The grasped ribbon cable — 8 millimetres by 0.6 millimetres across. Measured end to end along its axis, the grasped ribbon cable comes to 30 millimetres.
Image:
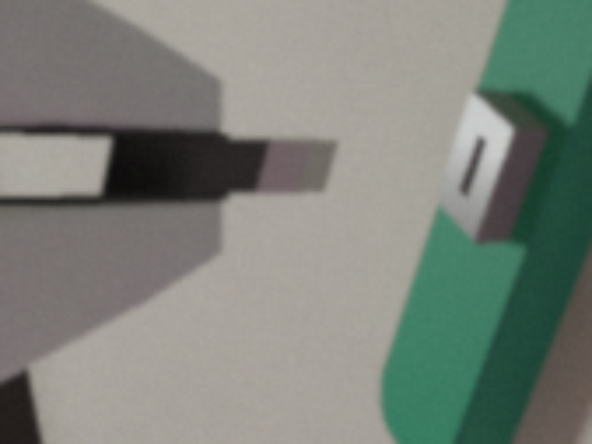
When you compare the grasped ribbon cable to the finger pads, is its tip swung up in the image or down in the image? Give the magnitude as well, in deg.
0 deg
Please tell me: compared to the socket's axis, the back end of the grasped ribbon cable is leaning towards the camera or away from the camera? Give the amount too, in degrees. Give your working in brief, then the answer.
Tip at (330, 166)
30 mm back along its center line: (106, 165)
If it were straight, that would be at (107, 165)
The difference has a component of 0.1 px away from the camera
At about 3.12 px/mm, that's 0.1 / 3.12 = 0.0 mm
Its back end leans asin(0.0 / 30) = 0° that way
So: 0 deg
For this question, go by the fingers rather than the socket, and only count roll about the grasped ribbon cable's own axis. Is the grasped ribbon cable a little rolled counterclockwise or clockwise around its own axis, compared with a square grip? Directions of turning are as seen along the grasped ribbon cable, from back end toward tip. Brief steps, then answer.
Across its tip, its midline runs from (323, 191) to (338, 140)
Square in the fingers, that would run from (330, 195) to (330, 136)
So it's rolled about 30° clockwise
So: clockwise
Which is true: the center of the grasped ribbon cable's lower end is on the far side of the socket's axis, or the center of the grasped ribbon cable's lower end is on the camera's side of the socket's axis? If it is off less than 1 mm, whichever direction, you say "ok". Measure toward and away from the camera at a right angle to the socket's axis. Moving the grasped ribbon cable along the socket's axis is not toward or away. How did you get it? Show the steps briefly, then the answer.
Tip at (330, 166), socket at (472, 166)
Gap along the axis ≈ 25.0 mm
Pushed straight in, it lands at (480, 166)
Its miss has a component of 8.1 px towards the camera
Scale that way ≈ 4.01 px/mm
Offset = 8.1 / 4.01 = 2.0 mm
So: camera's side
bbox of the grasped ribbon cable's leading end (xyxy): [322, 139, 339, 192]
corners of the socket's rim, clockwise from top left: (478, 135), (485, 142), (466, 196), (460, 190)
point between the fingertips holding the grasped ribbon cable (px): (185, 166)
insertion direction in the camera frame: [0.76, -0.02, 0.65]
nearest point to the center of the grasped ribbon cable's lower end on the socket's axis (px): (323, 166)
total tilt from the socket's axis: 0 deg
